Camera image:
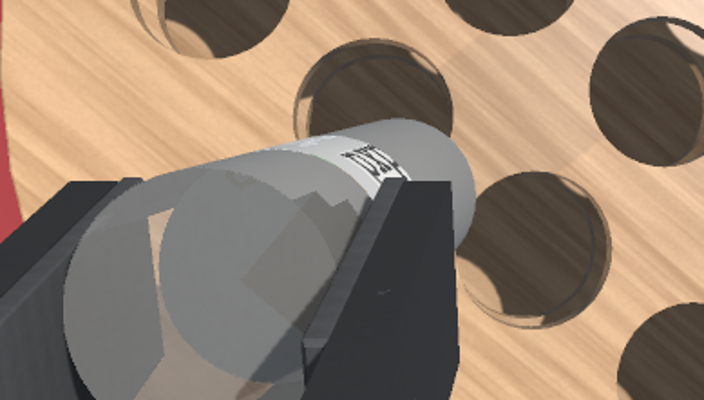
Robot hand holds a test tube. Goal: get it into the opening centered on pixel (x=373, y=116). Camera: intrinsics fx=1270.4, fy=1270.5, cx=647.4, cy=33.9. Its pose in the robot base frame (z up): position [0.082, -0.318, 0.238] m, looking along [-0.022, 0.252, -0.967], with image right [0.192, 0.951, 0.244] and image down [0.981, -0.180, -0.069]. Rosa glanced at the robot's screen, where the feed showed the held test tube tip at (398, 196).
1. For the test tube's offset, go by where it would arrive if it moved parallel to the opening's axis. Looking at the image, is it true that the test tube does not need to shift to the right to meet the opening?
Yes
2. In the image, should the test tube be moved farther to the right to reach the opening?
No
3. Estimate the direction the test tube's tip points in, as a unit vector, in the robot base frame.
[-0.01, 0.25, -0.97]
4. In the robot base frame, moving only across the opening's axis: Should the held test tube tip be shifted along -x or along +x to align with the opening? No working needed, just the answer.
-x
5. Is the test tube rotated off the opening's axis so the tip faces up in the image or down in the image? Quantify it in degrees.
up, 7°
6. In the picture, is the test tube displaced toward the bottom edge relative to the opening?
Yes
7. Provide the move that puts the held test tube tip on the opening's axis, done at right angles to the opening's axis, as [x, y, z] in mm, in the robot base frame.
[-14.2, -1.6, -1.3]
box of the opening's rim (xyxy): [293, 38, 453, 195]
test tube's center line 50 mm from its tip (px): (321, 240)
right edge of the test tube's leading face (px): (468, 197)
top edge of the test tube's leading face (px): (398, 126)
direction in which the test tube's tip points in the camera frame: [0.00, 0.02, 1.00]
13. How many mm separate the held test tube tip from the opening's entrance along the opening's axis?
Can't tell exactly from nearly end-on: about 0 to 8 mm. A look from the side would help.
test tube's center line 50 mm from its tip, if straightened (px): (388, 191)
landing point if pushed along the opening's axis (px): (399, 196)
